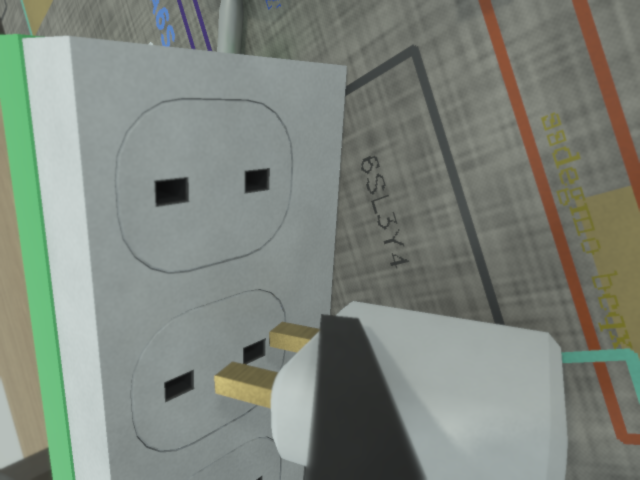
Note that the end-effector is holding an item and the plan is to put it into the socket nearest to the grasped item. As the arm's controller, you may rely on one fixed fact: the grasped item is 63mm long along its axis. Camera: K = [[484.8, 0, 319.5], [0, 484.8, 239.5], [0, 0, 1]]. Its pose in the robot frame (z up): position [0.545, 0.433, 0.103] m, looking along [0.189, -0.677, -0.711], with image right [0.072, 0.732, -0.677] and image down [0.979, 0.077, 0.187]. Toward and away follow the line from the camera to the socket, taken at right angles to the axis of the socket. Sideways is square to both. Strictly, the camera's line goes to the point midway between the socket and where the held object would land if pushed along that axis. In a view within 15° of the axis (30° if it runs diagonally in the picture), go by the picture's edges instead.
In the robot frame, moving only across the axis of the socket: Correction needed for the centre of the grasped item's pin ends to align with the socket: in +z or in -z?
+z

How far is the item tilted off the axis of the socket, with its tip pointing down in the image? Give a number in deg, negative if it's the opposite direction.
+16

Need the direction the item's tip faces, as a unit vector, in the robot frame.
[-0.09, -0.94, 0.32]

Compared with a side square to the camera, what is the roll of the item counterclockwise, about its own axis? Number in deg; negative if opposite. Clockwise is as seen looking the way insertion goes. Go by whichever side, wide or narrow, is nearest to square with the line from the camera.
+32

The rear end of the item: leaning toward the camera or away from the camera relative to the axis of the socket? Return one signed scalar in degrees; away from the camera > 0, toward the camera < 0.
+10

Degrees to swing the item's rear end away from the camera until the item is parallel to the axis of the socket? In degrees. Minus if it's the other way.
-10

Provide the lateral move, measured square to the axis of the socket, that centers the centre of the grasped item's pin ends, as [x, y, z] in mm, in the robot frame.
[8.1, -1.4, 1.0]

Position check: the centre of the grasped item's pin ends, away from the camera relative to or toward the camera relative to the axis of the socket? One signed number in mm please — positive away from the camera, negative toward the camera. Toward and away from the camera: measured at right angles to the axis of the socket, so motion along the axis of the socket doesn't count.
-5

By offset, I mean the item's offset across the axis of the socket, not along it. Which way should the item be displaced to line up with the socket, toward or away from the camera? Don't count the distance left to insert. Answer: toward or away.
away

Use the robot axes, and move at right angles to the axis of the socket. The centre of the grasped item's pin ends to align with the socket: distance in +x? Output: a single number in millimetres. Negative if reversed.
+8

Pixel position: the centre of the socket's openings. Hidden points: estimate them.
[219, 367]

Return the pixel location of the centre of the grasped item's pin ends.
[250, 353]

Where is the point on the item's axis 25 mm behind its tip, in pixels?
[354, 376]

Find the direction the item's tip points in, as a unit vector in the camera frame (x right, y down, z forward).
[-0.91, -0.10, 0.39]

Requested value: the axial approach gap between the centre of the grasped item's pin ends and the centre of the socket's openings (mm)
10

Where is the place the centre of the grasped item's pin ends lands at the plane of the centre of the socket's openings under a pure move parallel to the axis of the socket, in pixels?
[222, 336]

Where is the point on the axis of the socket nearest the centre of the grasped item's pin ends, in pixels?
[246, 386]

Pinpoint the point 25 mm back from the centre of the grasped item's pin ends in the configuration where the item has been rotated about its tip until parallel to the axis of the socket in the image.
[333, 403]
